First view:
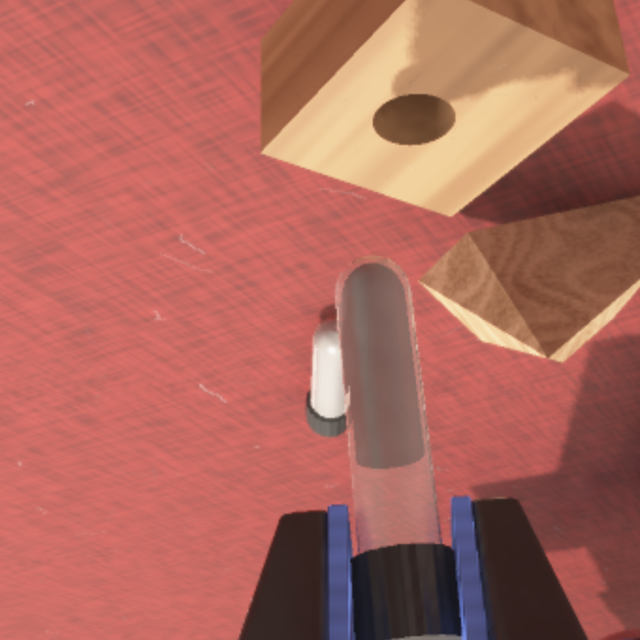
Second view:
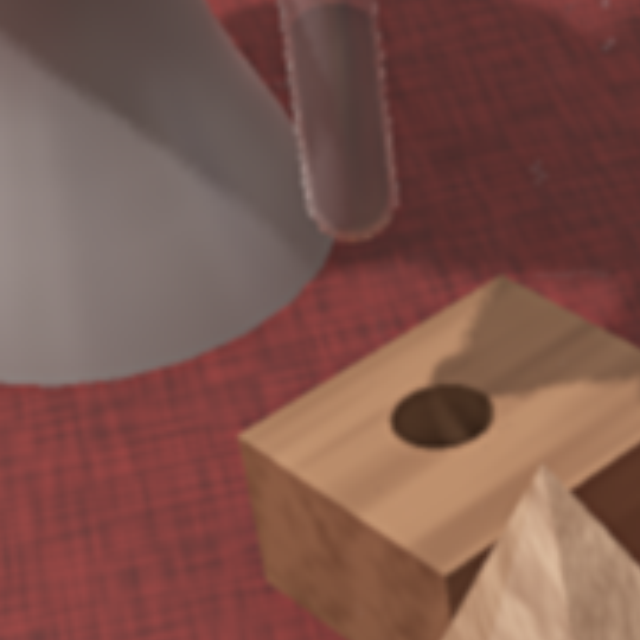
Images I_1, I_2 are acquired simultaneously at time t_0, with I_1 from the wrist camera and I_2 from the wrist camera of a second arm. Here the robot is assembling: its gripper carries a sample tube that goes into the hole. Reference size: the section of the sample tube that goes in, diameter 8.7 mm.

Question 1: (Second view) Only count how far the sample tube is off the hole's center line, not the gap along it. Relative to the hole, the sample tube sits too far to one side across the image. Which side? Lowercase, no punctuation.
left
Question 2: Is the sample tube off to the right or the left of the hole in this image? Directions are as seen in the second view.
The left
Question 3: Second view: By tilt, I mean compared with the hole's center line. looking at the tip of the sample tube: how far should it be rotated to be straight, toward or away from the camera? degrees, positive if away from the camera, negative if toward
-4°
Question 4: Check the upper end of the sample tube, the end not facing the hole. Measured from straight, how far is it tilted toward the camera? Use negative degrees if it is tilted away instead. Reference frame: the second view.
4°
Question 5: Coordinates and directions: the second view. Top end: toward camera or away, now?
toward
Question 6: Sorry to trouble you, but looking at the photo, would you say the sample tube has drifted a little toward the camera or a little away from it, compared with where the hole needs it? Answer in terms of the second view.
away
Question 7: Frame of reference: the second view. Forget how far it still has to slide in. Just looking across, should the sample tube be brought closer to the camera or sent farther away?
closer
